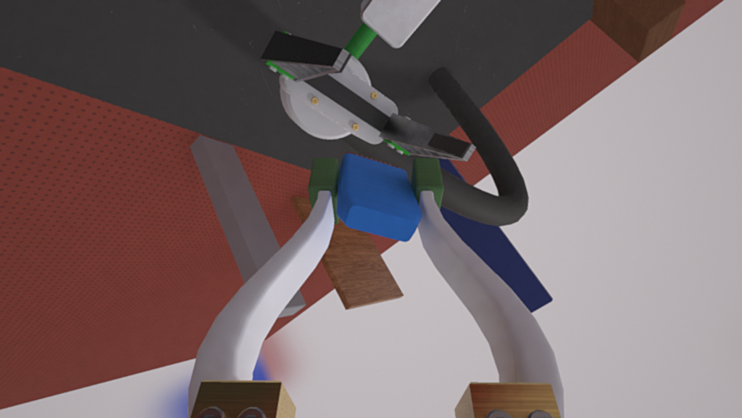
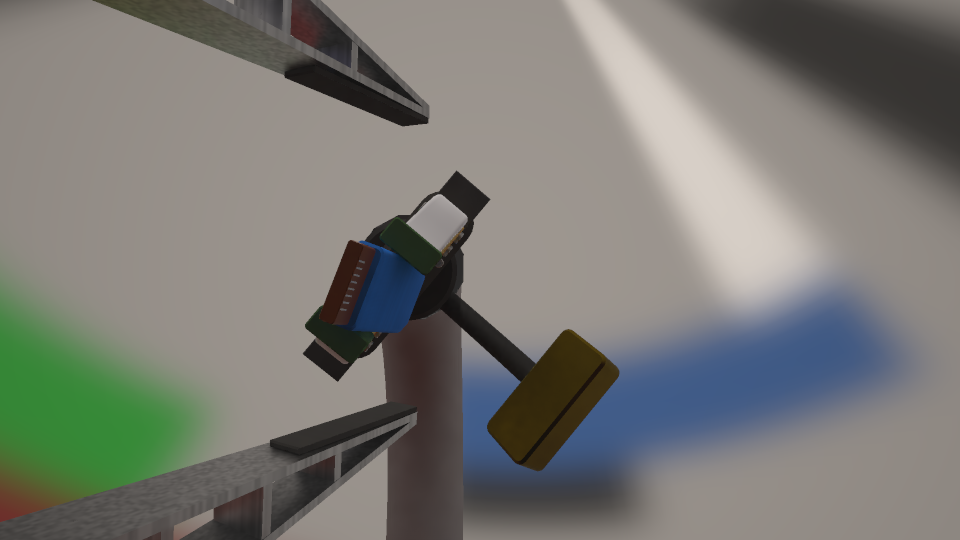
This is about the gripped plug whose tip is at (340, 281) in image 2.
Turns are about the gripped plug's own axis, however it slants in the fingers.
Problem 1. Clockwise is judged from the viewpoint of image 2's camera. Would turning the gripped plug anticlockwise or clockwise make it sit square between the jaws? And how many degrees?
clockwise, 19 degrees
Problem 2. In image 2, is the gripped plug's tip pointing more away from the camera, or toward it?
toward
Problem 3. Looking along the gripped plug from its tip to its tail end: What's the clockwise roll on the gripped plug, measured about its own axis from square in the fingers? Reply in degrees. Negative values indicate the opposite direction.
-19
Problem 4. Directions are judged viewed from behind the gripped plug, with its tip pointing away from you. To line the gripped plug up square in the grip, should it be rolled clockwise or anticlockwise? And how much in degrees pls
anticlockwise, 19 degrees
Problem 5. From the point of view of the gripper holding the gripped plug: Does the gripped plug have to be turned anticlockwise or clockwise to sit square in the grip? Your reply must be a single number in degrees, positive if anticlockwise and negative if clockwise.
+19
